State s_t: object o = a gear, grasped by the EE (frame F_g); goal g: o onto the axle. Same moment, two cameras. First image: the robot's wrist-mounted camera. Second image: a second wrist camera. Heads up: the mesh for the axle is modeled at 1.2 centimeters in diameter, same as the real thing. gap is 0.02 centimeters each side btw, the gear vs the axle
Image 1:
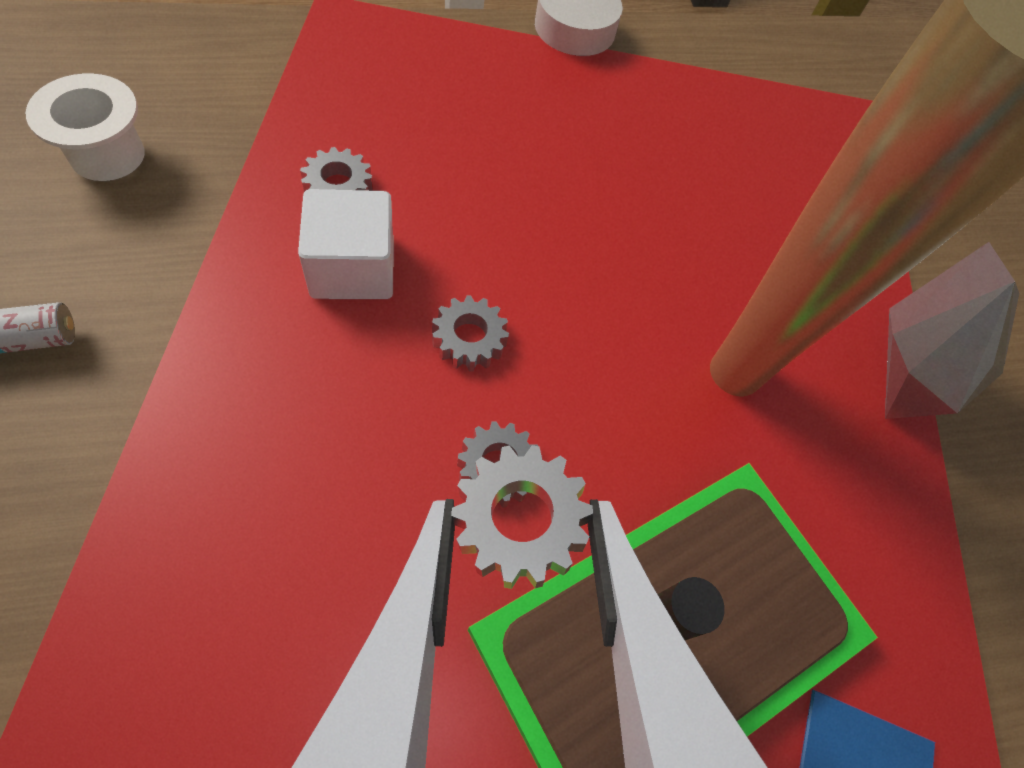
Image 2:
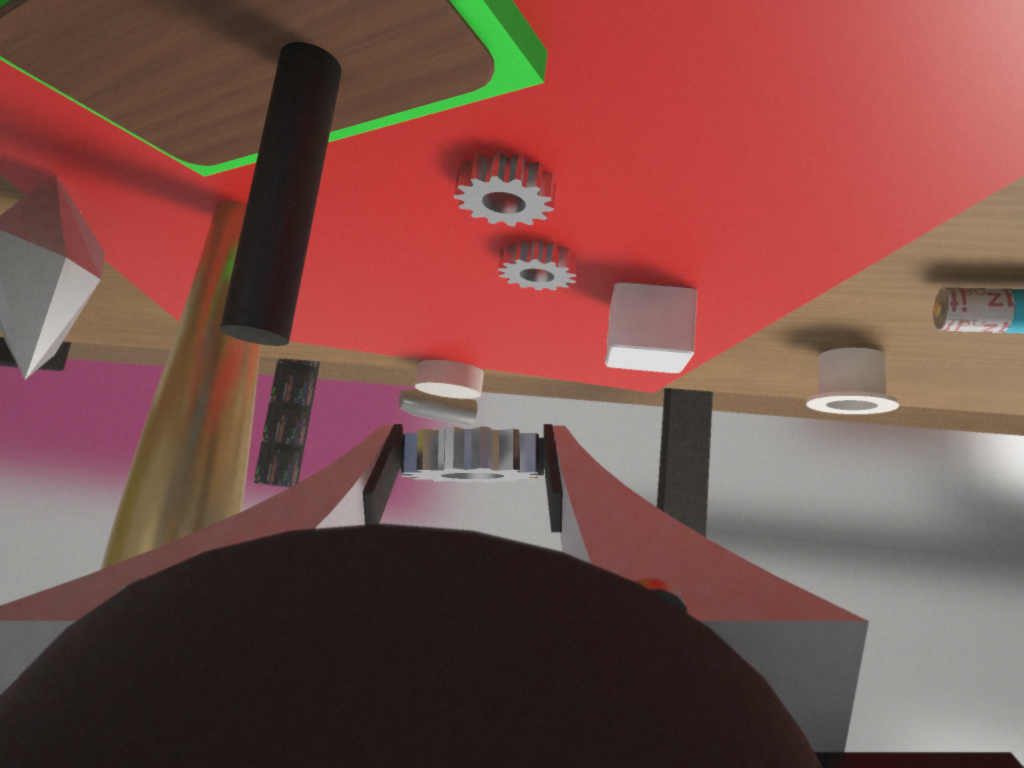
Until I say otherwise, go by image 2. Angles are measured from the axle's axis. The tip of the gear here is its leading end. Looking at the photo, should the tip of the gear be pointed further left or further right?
It should be pointed further right.
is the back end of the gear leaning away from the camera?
no
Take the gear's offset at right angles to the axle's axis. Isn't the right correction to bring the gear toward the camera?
Yes
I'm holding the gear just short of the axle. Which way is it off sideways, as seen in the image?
Right.
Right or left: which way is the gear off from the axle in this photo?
It's off to the right.
